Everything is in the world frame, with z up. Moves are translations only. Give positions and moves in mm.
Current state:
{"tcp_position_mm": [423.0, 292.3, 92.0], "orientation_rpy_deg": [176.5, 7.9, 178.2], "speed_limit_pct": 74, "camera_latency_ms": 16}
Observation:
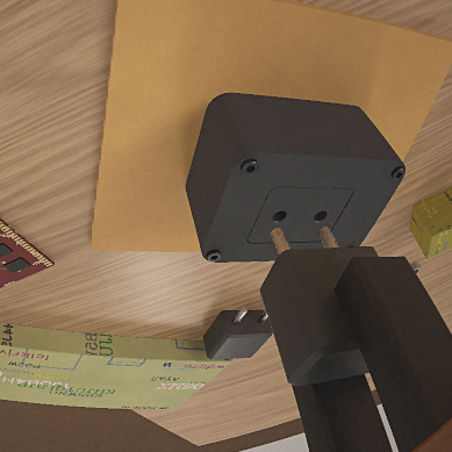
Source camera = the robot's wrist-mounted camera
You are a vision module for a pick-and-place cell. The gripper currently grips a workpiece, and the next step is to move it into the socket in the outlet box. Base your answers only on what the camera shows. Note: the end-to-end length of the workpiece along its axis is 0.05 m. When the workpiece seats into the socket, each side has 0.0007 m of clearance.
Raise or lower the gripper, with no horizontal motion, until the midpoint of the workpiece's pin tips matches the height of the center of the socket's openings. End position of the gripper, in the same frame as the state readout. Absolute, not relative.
[423.0, 292.3, 75.1]
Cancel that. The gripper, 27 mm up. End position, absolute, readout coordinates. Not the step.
[423.0, 292.3, 119.0]
